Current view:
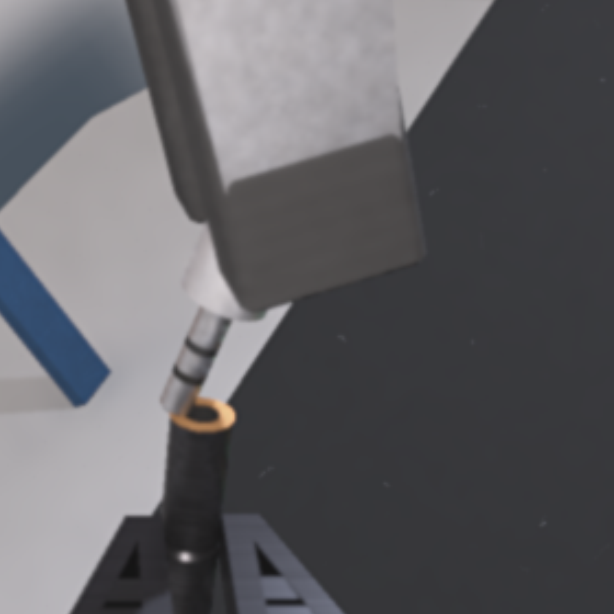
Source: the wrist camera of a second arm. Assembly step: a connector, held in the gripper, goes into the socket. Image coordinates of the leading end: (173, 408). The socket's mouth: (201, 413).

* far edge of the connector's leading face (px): (174, 402)
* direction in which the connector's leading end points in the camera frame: [-0.33, 0.84, 0.44]
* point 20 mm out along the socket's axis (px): (219, 233)
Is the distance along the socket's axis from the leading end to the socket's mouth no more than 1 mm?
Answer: yes
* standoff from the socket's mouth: 0 mm
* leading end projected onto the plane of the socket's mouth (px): (173, 412)
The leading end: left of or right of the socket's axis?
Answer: left
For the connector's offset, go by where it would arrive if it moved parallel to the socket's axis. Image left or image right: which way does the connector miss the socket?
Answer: Image left
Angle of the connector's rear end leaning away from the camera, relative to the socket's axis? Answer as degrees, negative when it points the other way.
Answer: -2
